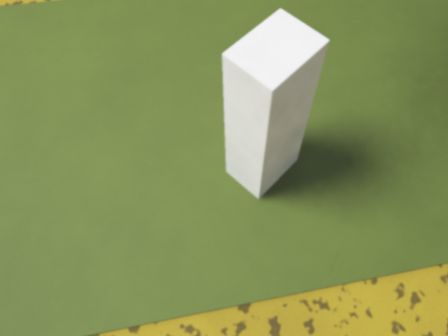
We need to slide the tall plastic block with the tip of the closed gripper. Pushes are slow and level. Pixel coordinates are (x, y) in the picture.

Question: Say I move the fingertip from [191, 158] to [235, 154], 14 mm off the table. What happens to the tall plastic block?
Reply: It slides along with almost no turn.
